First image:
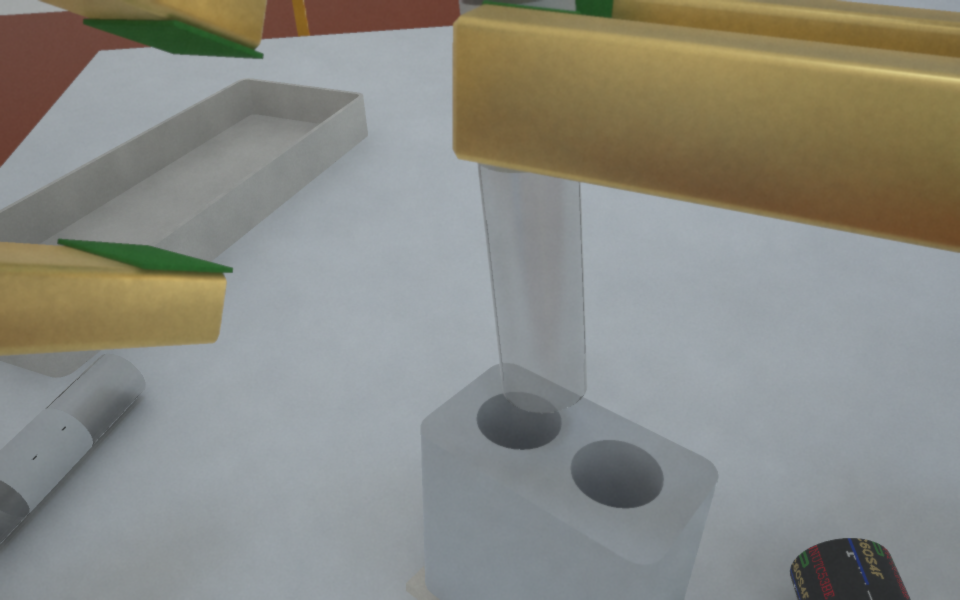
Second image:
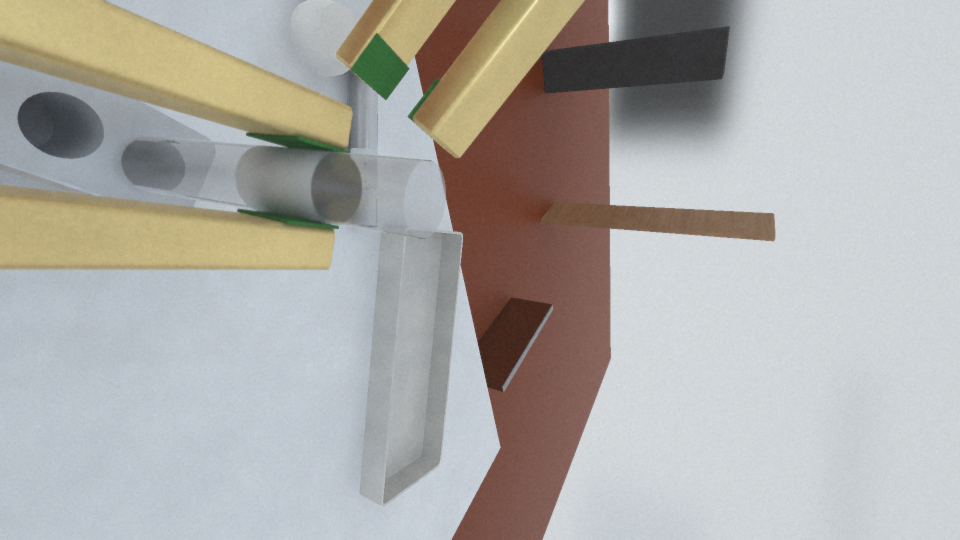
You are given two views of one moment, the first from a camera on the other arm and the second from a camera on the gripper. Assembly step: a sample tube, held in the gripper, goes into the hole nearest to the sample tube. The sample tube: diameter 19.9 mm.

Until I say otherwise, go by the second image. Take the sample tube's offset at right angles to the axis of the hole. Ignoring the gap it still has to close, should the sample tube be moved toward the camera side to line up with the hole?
No
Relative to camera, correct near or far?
Far
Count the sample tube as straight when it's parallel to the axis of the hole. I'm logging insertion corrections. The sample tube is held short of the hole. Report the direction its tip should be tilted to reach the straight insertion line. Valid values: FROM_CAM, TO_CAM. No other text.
FROM_CAM
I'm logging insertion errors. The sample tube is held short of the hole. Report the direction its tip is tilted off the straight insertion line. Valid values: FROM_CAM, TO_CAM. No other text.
TO_CAM
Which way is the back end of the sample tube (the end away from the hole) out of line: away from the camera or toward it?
Away from the camera
